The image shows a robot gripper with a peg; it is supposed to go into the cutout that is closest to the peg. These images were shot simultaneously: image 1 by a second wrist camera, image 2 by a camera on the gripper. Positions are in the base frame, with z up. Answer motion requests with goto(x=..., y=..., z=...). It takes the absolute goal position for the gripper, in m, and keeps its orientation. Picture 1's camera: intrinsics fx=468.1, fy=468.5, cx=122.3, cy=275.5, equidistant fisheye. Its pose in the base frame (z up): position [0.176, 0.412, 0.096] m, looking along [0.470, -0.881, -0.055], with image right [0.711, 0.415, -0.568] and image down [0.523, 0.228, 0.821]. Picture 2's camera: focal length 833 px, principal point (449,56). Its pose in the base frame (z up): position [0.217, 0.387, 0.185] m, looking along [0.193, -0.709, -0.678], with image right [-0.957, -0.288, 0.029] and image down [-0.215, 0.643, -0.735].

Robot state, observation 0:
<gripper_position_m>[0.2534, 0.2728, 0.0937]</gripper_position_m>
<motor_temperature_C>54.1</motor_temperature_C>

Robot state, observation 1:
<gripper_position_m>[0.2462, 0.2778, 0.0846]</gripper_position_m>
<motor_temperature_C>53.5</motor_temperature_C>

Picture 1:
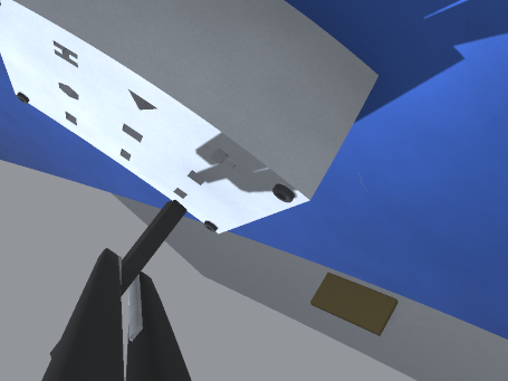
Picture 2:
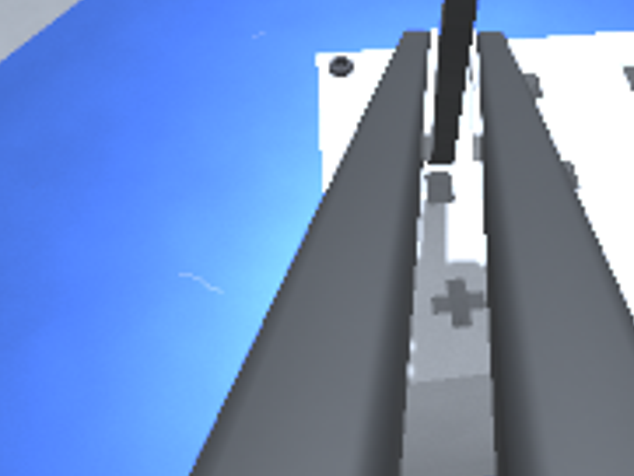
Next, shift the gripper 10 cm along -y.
goto(x=0.2462, y=0.1778, z=0.0846)
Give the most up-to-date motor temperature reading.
53.5 C
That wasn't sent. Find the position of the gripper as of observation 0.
[0.2534, 0.2728, 0.0937]
